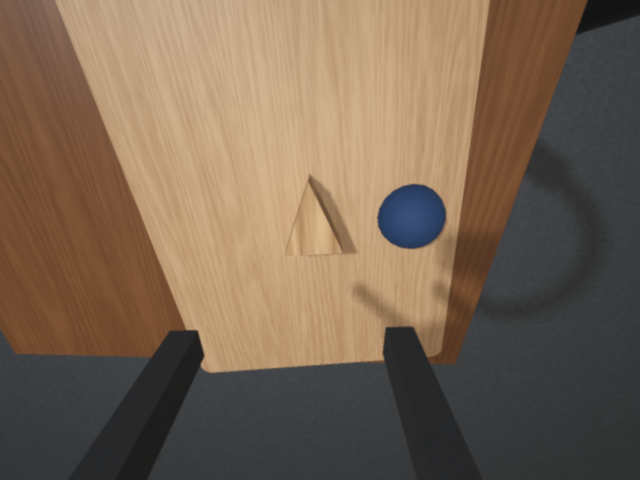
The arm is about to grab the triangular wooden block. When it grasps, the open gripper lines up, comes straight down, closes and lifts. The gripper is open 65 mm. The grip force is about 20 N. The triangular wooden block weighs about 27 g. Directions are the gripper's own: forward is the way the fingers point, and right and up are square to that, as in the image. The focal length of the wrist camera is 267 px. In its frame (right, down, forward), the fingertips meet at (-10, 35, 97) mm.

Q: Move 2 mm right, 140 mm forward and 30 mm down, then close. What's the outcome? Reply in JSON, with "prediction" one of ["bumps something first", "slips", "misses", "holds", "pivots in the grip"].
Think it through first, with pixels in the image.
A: Open fingertips: (273, 243) and (347, 242)
Their height above the table: 11 mm
Way in: clear.
The fingers overlap it by 21 mm from their tips.
Width at the pads: 47 mm
Once gripped, the pads press on it head-on.
Weight: about 27 g
Center of mass: (312, 224), 19 mm horizontally from the middle of where it's gripped
The pads can hold that.
Answer: {"prediction": "holds"}

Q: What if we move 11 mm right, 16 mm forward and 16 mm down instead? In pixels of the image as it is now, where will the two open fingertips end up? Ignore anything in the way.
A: (250, 337) and (396, 335)

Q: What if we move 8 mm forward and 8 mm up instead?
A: (207, 306) and (379, 303)

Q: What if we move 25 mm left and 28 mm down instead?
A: (156, 392) and (315, 389)

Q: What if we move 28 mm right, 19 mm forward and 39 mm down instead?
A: (291, 368) and (423, 366)

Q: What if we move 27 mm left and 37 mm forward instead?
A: (177, 282) and (310, 280)

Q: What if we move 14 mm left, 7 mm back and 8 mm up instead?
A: (148, 335) and (347, 332)
